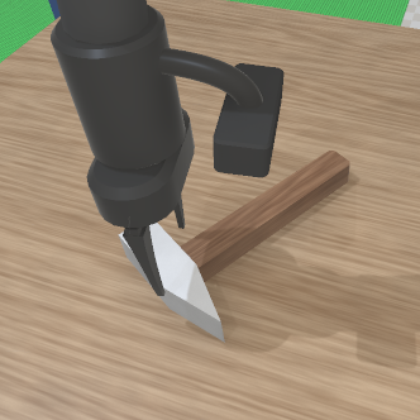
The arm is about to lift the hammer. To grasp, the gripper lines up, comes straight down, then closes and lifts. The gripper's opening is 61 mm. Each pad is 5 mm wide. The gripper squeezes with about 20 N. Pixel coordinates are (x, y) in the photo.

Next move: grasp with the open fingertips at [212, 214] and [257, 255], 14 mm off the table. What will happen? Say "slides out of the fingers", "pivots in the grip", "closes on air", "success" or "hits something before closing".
pivots in the grip
